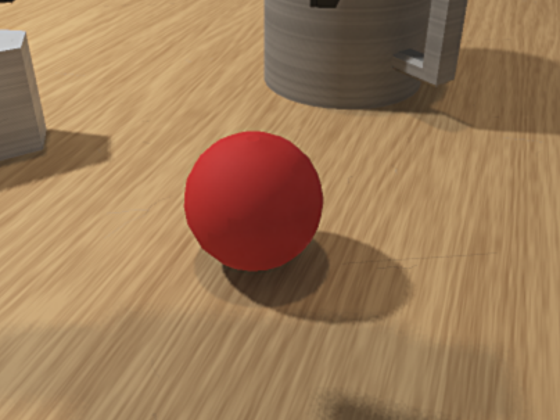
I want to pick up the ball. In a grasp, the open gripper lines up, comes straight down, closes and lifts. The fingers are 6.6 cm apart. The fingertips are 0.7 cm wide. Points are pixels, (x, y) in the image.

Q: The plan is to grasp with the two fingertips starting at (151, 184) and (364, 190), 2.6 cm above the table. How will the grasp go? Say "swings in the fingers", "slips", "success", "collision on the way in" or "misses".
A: success
